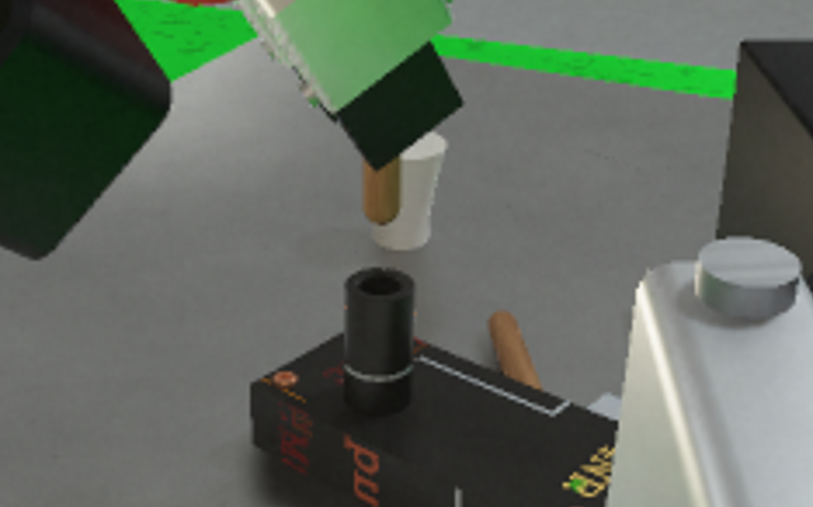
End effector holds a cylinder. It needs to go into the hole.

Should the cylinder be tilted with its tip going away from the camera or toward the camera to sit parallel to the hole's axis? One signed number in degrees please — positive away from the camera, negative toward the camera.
0
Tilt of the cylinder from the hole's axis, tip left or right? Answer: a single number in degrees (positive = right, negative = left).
0
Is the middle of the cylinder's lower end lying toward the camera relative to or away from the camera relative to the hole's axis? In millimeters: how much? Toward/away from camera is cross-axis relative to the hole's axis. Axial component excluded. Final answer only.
0.0 mm
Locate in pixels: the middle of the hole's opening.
(380, 283)
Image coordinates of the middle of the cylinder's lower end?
(381, 222)
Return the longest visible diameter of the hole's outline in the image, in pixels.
43 px
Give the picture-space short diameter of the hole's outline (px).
20 px
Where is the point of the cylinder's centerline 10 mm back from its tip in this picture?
(382, 178)
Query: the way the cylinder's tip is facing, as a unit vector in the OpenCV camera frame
[0.01, 0.96, 0.27]
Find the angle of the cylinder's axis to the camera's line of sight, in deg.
64 deg
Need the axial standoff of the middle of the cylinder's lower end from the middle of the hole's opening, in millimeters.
14.1 mm
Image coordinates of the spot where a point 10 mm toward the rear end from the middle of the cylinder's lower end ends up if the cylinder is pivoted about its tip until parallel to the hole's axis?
(382, 178)
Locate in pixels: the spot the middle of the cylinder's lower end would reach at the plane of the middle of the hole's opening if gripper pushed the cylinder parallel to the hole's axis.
(380, 283)
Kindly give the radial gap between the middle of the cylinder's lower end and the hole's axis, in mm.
0.0 mm
